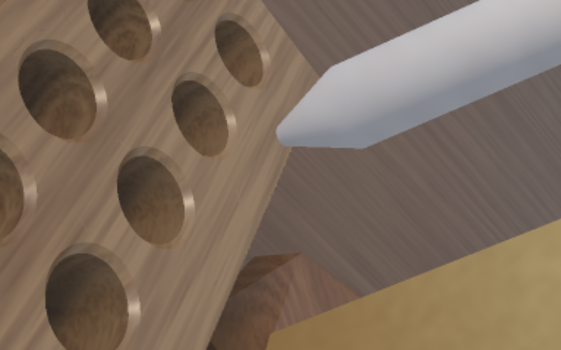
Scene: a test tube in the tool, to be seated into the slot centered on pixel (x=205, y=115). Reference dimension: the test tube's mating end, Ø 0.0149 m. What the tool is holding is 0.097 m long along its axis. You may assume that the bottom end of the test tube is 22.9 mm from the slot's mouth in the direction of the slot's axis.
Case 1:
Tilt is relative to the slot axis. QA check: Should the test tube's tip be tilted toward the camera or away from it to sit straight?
The tip should be tilted 3° away from the camera.
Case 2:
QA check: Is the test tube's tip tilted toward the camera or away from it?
The tip is tilted 3° toward the camera.
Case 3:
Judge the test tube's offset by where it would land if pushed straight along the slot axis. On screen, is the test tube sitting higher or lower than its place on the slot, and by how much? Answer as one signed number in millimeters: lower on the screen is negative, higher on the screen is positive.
-10 mm
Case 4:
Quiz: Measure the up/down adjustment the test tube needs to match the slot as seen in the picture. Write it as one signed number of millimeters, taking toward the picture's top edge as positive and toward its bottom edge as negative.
+10 mm
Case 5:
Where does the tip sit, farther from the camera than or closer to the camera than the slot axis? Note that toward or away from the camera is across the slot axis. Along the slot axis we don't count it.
closer
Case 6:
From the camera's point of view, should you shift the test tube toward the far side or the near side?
The far side
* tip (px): (282, 135)
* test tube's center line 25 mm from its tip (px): (408, 80)
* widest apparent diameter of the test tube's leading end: 22 px
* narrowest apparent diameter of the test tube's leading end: 11 px
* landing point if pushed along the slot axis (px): (179, 186)
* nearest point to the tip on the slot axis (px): (300, 66)
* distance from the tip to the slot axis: 19 mm
